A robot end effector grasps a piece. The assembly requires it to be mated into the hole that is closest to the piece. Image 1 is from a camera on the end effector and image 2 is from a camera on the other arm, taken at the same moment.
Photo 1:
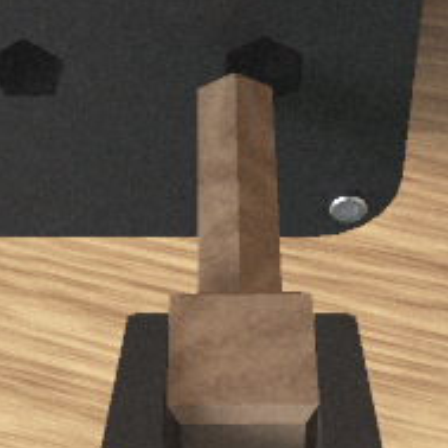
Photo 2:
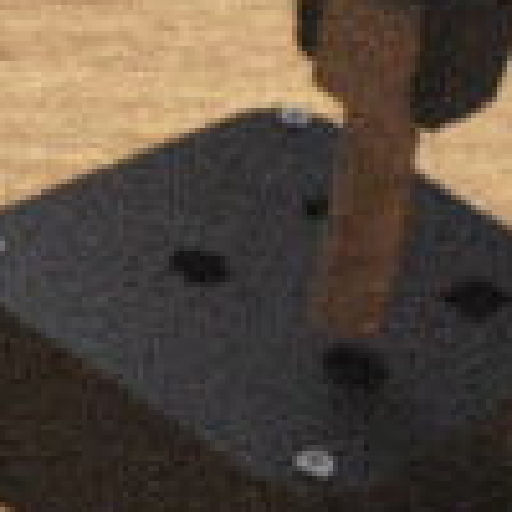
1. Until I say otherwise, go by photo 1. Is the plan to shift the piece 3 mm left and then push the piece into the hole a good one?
No. That move goes the wrong way. Move the piece 3 mm right. Then push it straight in.
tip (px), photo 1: [235, 103]
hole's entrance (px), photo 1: [264, 71]
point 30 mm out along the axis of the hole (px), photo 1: [267, 314]
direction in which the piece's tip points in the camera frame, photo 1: [-0.02, -0.74, 0.68]
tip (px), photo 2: [343, 319]
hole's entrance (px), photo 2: [356, 366]
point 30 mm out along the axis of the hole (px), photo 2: [405, 120]
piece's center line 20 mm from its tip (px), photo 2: [375, 158]
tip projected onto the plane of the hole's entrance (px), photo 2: [337, 354]
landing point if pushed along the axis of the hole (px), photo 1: [235, 70]
